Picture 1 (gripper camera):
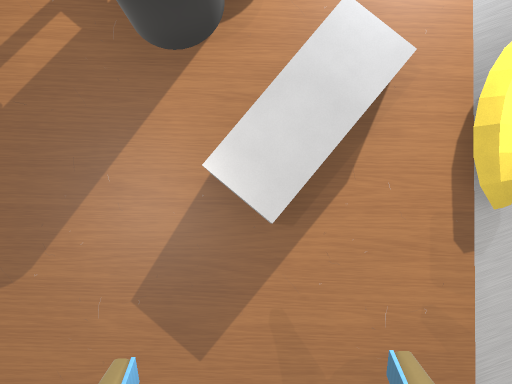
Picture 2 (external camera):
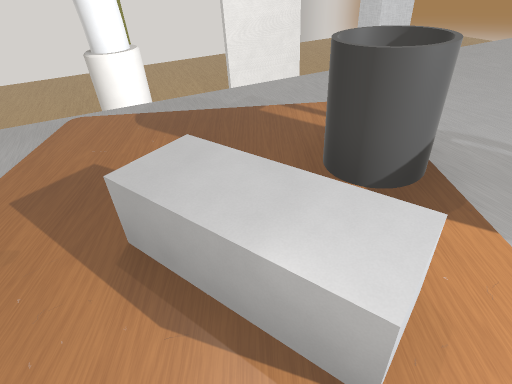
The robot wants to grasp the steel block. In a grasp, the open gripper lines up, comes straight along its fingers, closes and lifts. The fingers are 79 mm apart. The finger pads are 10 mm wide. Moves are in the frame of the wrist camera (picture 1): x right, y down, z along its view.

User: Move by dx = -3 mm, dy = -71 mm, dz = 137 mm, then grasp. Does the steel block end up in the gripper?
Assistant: No
